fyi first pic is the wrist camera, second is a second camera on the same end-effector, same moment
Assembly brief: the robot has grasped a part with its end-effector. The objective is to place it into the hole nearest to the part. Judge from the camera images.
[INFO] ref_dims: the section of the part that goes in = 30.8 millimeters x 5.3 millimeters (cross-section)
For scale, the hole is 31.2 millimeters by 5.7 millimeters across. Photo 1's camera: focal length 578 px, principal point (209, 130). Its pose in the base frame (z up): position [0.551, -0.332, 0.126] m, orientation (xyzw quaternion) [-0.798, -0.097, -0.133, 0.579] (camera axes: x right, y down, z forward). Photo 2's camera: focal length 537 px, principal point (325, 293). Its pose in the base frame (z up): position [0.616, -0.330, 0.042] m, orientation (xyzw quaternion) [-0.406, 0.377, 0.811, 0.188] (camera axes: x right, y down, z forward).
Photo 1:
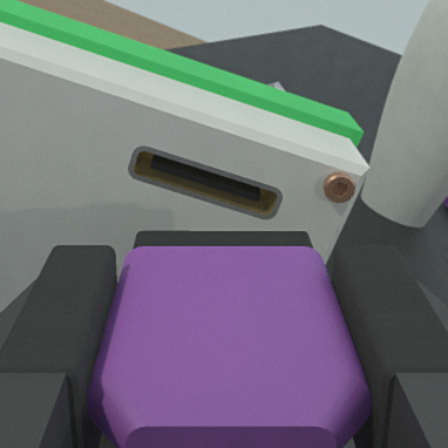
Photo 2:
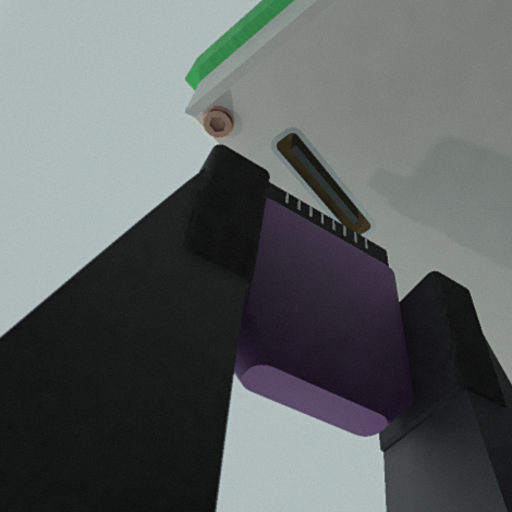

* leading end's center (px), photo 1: (222, 243)
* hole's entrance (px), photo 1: (205, 183)
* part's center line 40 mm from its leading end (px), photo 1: (229, 417)
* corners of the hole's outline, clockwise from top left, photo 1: (139, 149), (279, 193), (269, 216), (131, 173)
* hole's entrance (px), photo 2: (326, 188)
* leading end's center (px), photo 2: (320, 224)
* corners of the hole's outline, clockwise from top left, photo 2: (273, 144), (293, 130), (373, 227), (354, 238)
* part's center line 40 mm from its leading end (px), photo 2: (317, 379)
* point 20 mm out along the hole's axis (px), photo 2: (326, 236)
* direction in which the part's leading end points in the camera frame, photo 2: [0.00, -0.65, 0.76]
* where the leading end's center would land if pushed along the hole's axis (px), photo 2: (321, 173)
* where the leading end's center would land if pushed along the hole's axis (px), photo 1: (220, 193)
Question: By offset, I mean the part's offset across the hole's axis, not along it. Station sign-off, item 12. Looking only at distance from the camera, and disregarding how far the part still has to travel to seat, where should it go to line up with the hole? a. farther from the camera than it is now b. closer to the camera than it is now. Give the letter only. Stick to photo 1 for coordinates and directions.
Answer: b
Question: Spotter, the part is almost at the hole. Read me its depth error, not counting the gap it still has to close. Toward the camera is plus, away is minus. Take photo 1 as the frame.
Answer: -2.5 mm
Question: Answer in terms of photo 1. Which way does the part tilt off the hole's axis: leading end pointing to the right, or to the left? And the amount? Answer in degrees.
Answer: 0°
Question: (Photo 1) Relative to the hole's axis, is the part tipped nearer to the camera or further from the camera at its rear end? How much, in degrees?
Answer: 0°
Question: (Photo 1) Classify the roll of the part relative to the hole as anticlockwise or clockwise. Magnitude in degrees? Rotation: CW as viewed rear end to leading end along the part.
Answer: anticlockwise, 19°
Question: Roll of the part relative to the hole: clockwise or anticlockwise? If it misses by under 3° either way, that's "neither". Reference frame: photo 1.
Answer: anticlockwise
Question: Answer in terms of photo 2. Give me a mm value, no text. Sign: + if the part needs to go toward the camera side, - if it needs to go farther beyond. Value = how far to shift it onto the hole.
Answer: -3.7
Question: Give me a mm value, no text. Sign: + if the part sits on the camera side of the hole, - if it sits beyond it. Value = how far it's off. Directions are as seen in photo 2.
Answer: 3.7
